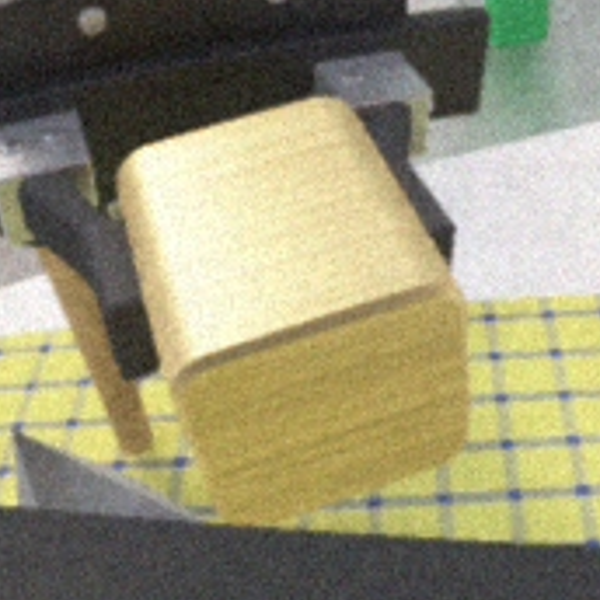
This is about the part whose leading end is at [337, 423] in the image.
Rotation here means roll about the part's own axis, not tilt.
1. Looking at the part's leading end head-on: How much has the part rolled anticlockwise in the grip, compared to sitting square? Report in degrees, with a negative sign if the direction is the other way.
+8
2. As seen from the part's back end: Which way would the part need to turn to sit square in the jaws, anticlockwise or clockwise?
anticlockwise
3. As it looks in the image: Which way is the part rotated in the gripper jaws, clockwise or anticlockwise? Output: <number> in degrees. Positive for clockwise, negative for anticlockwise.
-8
